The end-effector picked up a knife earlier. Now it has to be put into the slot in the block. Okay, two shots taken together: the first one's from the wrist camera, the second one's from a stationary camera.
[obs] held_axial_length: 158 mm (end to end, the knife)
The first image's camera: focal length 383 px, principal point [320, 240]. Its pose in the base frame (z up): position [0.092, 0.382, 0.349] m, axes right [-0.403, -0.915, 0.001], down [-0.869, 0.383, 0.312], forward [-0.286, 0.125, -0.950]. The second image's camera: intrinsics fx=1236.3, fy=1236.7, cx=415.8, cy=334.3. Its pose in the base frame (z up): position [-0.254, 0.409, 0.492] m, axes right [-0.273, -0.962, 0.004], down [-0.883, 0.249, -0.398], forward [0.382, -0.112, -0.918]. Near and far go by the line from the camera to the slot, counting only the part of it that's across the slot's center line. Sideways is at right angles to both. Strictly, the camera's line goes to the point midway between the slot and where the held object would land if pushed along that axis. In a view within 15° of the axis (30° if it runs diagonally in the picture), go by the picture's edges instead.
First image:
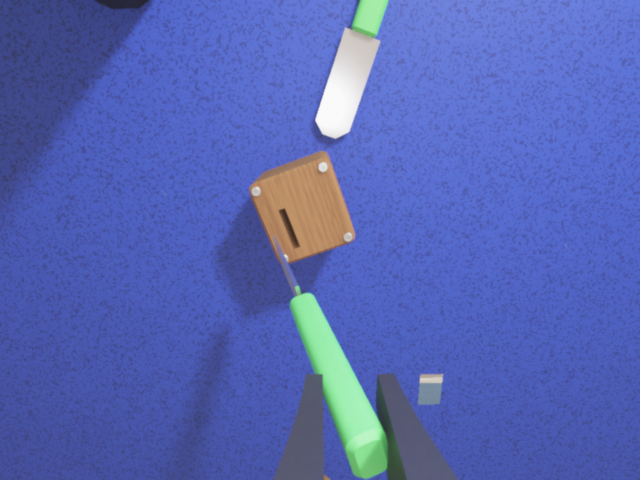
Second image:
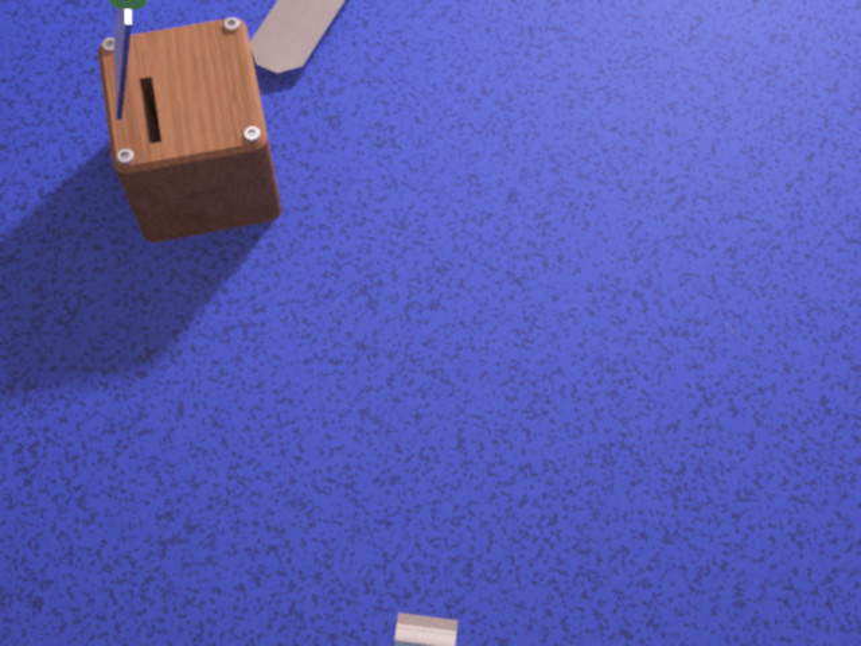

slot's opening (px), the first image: [289, 228]
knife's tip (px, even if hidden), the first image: [277, 248]
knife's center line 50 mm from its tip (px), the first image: [293, 284]
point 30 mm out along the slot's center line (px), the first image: [285, 242]
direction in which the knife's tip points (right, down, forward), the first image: [-0.27, -0.37, 0.89]
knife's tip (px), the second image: [116, 95]
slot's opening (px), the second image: [150, 109]
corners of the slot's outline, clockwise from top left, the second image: [139, 78], [151, 76], [161, 141], [148, 143]
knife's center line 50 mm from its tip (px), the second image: [123, 25]
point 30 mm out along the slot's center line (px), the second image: [134, 62]
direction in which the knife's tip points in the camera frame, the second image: [-0.26, 0.28, 0.92]
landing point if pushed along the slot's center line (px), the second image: [127, 125]
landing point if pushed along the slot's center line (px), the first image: [280, 239]
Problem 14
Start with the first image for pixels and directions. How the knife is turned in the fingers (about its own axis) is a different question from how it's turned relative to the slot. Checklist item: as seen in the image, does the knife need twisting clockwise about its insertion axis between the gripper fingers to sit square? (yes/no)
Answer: Yes
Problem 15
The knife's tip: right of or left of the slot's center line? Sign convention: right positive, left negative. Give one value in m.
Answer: -0.0043
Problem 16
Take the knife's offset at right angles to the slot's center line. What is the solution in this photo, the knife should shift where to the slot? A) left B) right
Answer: B
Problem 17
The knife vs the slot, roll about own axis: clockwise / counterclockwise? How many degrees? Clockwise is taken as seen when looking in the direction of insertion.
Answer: clockwise, 5°
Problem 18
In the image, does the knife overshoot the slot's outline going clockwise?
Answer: Yes.
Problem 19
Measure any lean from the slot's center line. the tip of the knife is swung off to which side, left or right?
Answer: left
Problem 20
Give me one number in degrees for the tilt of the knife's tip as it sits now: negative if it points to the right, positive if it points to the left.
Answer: +16°
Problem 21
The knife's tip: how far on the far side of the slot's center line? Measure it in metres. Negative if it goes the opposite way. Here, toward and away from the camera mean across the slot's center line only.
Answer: 0.0096
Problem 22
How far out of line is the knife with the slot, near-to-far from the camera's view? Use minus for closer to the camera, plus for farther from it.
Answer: +9.6 mm
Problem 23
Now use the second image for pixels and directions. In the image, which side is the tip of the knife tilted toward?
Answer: Left
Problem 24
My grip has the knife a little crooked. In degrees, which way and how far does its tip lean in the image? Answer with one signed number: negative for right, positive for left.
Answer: 12°
